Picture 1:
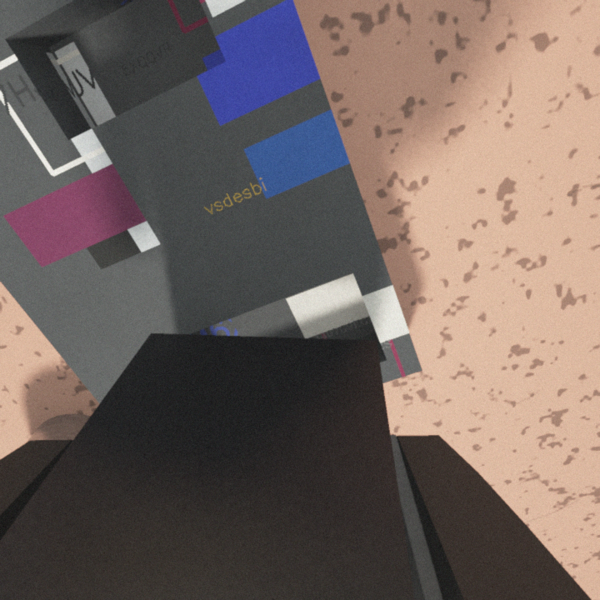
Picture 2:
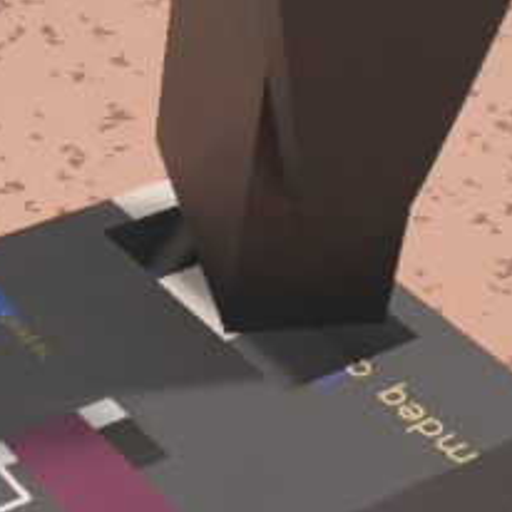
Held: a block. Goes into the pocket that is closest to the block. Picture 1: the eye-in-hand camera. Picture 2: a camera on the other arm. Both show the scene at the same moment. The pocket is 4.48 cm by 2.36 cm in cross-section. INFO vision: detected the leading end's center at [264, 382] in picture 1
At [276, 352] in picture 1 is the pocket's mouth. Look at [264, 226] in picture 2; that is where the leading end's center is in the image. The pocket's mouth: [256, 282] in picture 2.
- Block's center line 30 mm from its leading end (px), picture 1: [230, 523]
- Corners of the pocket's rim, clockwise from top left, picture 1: [163, 344], [352, 272], [387, 360], [213, 418]
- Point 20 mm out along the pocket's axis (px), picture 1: [271, 413]
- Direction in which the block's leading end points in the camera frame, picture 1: [0.08, -0.48, 0.88]
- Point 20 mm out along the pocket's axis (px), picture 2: [266, 164]
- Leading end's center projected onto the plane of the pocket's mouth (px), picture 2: [258, 290]
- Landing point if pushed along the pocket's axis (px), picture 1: [268, 352]
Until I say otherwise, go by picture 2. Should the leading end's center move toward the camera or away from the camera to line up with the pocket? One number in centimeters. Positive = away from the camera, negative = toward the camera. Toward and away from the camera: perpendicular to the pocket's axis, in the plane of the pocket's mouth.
0.18
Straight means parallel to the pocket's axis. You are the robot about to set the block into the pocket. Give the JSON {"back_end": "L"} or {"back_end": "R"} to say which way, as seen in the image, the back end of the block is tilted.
{"back_end": "R"}
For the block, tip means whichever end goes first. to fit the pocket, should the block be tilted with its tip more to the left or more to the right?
right
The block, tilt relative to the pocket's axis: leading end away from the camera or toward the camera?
Away
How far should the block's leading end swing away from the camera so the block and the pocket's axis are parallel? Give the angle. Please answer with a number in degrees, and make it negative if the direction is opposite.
-4.0
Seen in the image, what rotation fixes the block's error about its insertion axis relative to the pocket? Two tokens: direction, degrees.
anticlockwise 21.9
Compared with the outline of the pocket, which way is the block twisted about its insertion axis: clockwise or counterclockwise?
It's twisted clockwise.
